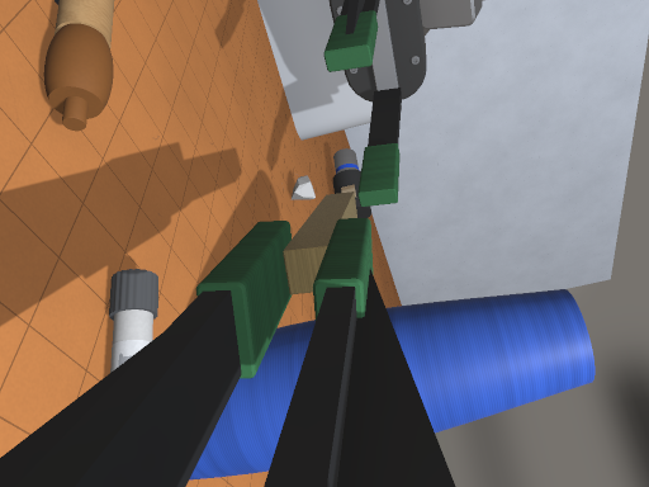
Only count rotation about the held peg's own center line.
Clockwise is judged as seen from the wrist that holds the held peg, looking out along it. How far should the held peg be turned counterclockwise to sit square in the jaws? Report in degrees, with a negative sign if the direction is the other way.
-5
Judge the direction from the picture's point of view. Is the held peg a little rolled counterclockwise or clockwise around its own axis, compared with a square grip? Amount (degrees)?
Counterclockwise, 5 degrees
